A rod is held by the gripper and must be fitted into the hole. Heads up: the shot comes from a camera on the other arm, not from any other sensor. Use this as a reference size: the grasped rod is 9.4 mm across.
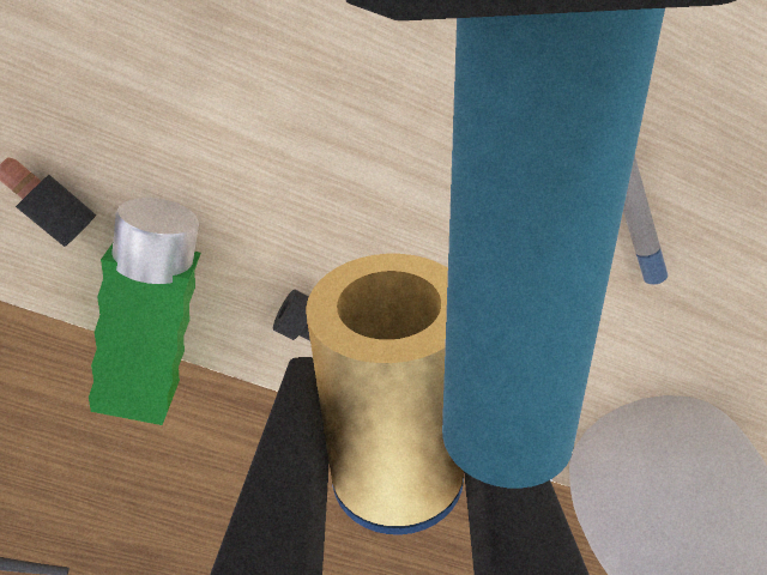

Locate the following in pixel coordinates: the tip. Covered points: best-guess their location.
(506, 440)
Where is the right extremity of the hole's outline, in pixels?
(441, 304)
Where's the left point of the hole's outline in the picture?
(337, 302)
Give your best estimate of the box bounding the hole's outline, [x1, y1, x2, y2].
[336, 271, 440, 339]
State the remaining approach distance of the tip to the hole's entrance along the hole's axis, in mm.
1.6 mm
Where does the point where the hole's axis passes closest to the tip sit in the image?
(388, 290)
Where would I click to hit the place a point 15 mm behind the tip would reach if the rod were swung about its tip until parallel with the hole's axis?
(523, 282)
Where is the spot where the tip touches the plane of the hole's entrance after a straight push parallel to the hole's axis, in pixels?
(504, 454)
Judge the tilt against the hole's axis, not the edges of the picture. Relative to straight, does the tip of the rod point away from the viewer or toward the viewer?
toward
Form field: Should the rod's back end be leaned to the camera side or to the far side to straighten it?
The back end should be leaned 3° to the camera side.
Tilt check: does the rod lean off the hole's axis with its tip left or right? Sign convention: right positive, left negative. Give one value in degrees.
-1
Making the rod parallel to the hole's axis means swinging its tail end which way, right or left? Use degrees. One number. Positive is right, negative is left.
-1
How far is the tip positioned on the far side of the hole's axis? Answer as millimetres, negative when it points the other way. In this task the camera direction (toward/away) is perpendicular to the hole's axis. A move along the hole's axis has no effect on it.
-17.0
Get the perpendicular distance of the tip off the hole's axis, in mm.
19.6
